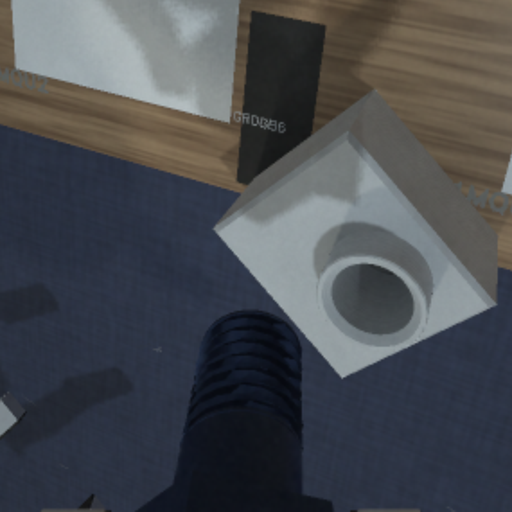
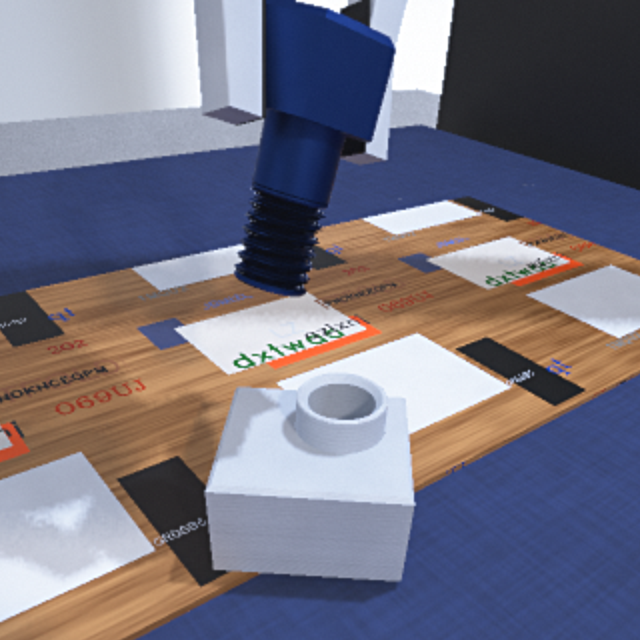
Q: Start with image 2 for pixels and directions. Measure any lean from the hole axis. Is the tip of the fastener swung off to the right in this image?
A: No.
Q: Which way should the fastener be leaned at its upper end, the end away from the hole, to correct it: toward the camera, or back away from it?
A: Toward the camera
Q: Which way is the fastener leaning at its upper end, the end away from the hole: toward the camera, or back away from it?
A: Back away from it
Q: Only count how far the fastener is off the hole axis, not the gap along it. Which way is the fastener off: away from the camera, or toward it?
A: toward
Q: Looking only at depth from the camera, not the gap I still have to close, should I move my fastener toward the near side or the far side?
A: Toward the far side.
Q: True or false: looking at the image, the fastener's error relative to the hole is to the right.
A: False
